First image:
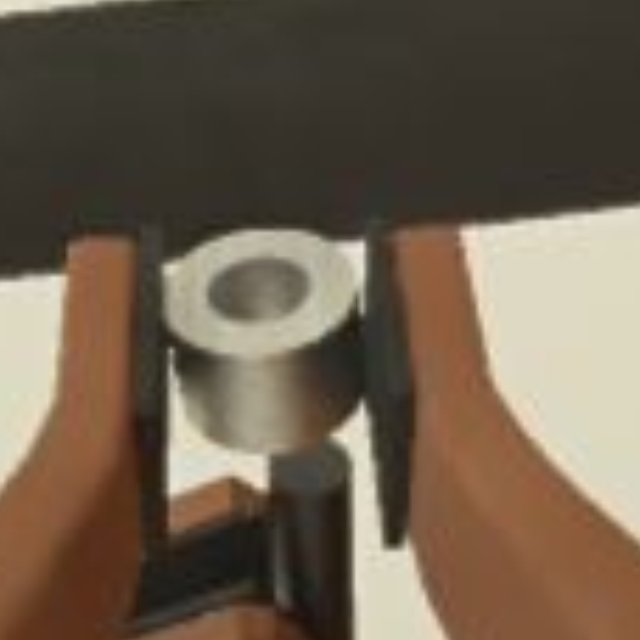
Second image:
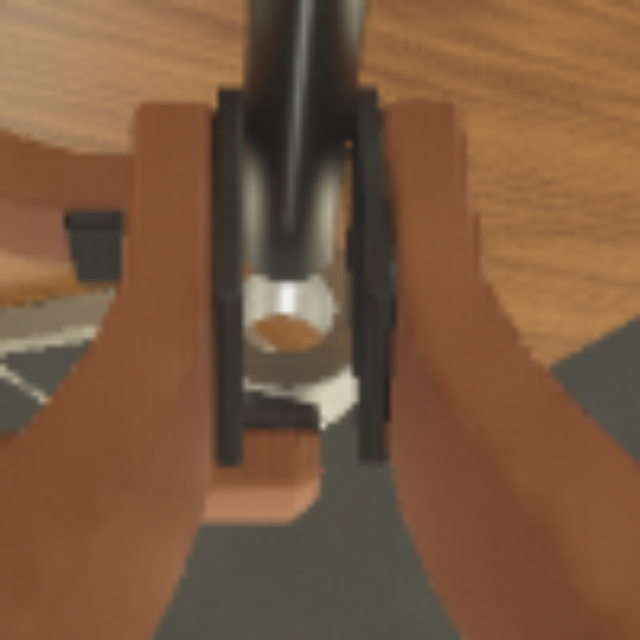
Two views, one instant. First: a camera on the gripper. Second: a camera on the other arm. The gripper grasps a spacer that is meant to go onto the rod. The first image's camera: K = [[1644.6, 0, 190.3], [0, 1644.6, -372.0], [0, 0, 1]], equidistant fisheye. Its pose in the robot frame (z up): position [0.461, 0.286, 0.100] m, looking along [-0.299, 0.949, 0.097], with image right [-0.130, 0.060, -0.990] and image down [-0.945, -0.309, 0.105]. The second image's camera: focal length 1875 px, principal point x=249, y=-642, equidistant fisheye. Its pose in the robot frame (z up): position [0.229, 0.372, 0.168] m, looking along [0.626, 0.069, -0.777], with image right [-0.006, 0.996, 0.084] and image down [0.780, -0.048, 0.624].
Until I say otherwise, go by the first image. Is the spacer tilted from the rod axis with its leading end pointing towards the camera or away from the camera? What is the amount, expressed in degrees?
0 deg

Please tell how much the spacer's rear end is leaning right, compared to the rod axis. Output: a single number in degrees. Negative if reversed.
-3

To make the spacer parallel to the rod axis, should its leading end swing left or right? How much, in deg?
left, 3 deg

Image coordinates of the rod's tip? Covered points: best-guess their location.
x=309, y=464

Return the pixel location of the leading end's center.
x=273, y=390

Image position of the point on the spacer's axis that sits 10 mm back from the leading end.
x=260, y=297

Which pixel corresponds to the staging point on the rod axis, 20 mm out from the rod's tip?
x=300, y=283

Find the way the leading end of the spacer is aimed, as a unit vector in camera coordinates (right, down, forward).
[0.13, 0.94, 0.30]

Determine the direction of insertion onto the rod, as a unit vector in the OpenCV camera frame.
[0.07, 0.95, 0.30]

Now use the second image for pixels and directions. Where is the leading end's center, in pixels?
x=284, y=308

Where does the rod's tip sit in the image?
x=288, y=241

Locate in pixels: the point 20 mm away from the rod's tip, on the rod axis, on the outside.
x=281, y=322

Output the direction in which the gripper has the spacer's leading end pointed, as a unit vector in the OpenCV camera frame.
[0.01, -0.78, -0.63]

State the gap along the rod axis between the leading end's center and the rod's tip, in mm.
9.0 mm

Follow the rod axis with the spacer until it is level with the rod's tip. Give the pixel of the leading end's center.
x=287, y=271

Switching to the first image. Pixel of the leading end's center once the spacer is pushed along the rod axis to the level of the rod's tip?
x=278, y=466
